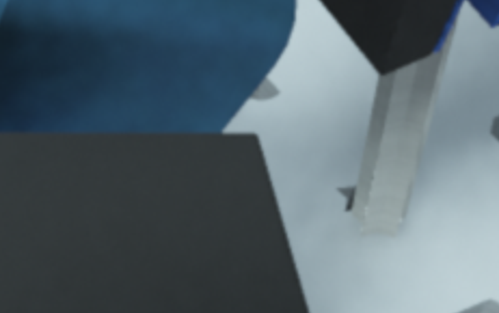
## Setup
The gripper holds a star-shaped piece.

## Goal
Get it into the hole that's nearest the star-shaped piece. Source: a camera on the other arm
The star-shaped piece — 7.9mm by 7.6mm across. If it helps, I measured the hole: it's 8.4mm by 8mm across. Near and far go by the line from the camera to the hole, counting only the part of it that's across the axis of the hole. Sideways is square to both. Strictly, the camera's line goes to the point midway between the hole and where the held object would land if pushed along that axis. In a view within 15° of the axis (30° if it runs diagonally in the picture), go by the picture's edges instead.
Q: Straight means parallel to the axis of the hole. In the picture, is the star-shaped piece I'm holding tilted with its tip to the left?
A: No

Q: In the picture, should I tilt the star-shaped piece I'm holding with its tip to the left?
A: Yes

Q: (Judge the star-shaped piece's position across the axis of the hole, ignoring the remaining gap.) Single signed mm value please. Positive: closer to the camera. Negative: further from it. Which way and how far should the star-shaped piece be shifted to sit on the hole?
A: -4.8

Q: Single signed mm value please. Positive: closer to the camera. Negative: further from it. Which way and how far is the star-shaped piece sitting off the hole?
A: 4.8

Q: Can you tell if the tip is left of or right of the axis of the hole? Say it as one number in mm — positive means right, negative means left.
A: 3.3

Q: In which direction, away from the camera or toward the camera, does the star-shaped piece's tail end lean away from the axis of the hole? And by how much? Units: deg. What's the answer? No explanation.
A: Away, 1 degree

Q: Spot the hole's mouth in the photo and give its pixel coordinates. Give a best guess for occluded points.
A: (362, 196)

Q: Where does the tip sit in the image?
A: (378, 221)

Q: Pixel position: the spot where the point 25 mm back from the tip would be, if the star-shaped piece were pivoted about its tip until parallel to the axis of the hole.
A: (423, 89)

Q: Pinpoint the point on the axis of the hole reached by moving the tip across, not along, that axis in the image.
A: (363, 194)

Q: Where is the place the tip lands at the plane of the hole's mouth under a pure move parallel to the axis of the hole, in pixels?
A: (377, 223)
